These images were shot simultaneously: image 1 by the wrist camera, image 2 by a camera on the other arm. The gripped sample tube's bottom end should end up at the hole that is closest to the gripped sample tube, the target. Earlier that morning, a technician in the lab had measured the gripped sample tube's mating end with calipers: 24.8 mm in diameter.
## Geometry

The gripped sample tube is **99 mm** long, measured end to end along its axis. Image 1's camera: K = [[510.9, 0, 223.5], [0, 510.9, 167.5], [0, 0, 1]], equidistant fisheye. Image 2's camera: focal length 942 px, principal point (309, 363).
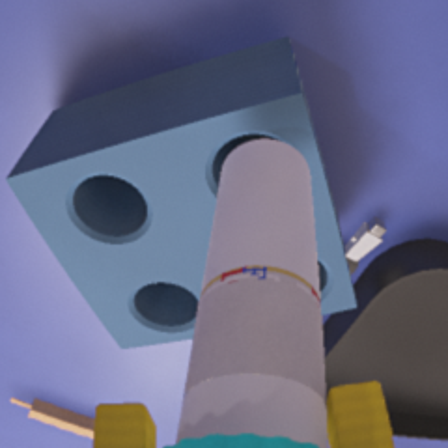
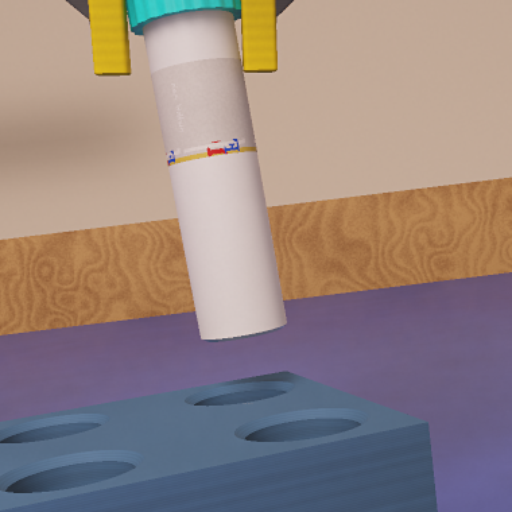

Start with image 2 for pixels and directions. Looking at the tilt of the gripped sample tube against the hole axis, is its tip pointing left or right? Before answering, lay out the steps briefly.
Tip at (244, 333)
50 mm back along its center line: (212, 156)
If it were straight, that would be at (221, 155)
The difference has a component of 8.7 px left
At about 3.63 px/mm, that's 8.7 / 3.63 = 2.4 mm
Its back end leans asin(2.4 / 50) = 3° that way, so its tip points right
=> Right

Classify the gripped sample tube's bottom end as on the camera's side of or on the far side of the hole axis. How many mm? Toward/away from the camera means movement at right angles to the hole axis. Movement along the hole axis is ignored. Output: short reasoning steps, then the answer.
Image 2: tip at (244, 333), hole at (240, 392)
Image 1: tip at (265, 176), hole at (254, 173)
Let g be the gap along the axis, d the offset away from image 2's camera, and s the offset to the right in image 2
s ≈ 3.5 mm
In image 2 it looks 16.5 mm out along the axis: 0.98 g + 0.18 d = 16.5
In image 1 it looks 0.7 mm out along the axis: 0.55 g - 0.83 d - 0.02 s = 0.7
Solving: g = 15.2 mm, d = 9.1 mm
=> Far side, 9.1 mm

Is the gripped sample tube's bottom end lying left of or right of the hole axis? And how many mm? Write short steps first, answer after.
Tip at (244, 333), hole at (240, 392)
Gap along the axis ≈ 15.1 mm
Pushed straight in, it lands at (251, 385)
Its miss has a component of 12.3 px right
Scale that way ≈ 3.56 px/mm
Offset = 12.3 / 3.56 = 3.5 mm
=> Right, 3.5 mm

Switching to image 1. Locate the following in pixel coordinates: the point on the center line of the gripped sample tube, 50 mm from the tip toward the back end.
(259, 312)

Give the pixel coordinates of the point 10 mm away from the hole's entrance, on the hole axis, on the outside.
(254, 192)

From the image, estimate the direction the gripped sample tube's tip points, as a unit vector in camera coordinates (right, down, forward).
[0.09, -0.54, 0.84]

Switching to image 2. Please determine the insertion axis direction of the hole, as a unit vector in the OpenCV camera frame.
[0.12, 0.98, 0.16]

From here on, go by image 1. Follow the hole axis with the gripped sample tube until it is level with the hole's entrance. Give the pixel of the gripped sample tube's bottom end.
(264, 148)

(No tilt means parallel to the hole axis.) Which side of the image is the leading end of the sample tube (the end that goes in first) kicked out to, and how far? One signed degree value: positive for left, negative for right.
-3°

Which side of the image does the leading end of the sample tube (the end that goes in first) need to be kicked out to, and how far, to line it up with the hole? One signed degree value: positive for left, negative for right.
3°
